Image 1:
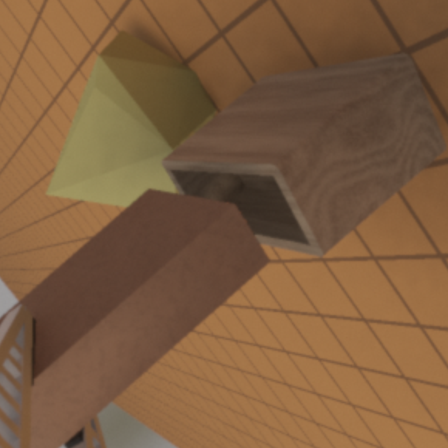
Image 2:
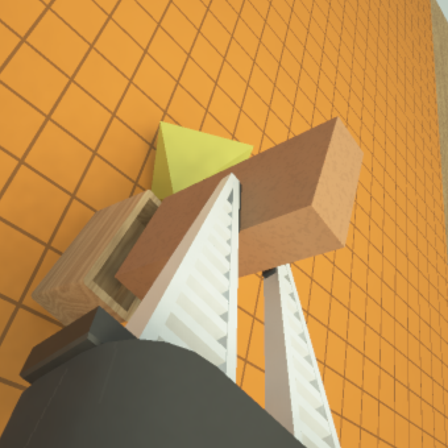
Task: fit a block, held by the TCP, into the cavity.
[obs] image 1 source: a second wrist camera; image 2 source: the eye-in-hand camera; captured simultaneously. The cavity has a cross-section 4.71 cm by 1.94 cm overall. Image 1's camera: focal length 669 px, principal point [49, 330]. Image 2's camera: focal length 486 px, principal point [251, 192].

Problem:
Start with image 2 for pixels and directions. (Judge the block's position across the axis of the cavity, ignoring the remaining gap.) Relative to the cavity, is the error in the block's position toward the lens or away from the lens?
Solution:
Away from the lens
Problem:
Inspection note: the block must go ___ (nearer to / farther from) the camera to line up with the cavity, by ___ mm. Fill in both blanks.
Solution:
Nearer to, 1.2 mm
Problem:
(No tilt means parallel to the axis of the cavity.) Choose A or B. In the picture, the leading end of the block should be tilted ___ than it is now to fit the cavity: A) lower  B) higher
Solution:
B
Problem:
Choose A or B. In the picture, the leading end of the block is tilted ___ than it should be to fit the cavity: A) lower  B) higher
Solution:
A
